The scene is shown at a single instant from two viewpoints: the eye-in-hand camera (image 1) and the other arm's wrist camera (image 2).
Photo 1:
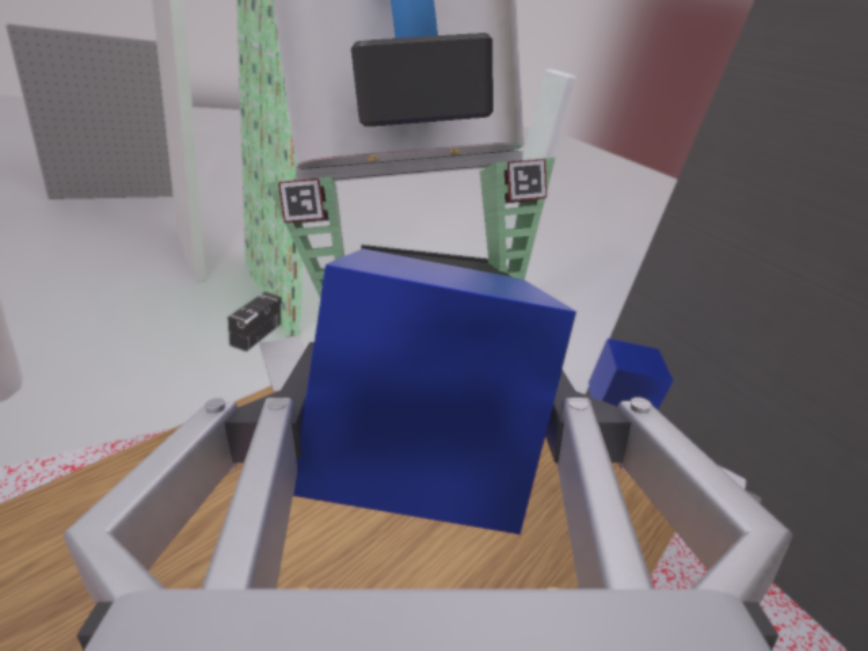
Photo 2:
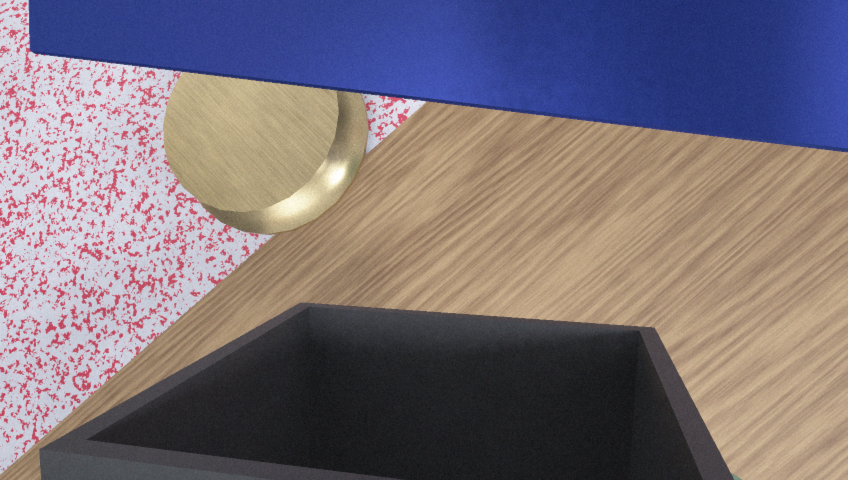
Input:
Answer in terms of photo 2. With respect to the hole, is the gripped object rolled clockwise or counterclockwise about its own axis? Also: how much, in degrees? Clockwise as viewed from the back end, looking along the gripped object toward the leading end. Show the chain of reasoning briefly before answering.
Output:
Across its leading end, its midline runs from [234, 73] to [759, 135]
Matched to the hole, that would run from [225, 72] to [754, 134]
So it's rolled about 4° clockwise
Final answer: 4 degrees clockwise

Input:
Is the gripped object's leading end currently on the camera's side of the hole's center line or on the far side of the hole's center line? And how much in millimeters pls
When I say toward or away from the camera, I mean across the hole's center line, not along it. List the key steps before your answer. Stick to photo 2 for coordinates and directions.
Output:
Photo 2: leading end at [470, 101], hole at [433, 371]
Photo 1: leading end at [428, 343], hole at [429, 342]
Let g be the gap along the axis, d the offset away from photo 2's camera, and s the offset to the right in photo 2
s ≈ 3.6 mm
In photo 2 it looks 29.4 mm out along the axis: 0.95 g + 0.32 d - 0.01 s = 29.4
In photo 1 it looks 0.1 mm out along the axis: 0.33 g + 0.91 d - 0.24 s = 0.1
Solving: g = 34.9 mm, d = -11.6 mm
Final answer: 11.6 mm to the camera's side

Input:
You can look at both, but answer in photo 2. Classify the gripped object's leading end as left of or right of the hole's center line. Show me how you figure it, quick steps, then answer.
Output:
Leading end at [470, 101], hole at [433, 371]
Gap along the axis ≈ 35.1 mm
Pushed straight in, it lands at [461, 405]
Its miss has a component of 28.5 px right
Scale that way ≈ 7.89 px/mm
Offset = 28.5 / 7.89 = 3.6 mm
Final answer: right

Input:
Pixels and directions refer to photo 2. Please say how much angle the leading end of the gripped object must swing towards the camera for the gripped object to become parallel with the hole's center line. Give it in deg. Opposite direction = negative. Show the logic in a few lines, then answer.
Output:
If it were straight, the gripped object would be seen about 94° from end-on
It's seen about 89° from end-on
Its back end leans 94 - 89 = 5° towards the camera, so its leading end points away from the camera
Final answer: 5

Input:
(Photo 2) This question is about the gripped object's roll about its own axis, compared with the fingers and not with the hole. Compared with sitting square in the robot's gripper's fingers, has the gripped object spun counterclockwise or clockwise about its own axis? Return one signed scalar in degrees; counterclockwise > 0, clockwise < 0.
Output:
-11

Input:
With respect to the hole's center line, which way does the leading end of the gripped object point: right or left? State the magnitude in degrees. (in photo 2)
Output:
5 degrees left

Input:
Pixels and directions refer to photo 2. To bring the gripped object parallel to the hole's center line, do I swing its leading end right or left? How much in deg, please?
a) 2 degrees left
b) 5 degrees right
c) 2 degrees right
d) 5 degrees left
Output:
b
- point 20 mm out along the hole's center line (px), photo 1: [434, 357]
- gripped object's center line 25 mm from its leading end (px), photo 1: [428, 361]
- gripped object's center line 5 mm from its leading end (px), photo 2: [476, 54]
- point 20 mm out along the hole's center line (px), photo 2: [437, 224]
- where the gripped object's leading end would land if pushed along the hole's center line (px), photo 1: [420, 317]

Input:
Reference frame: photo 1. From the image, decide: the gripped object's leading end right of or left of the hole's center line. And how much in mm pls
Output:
0.6 mm left
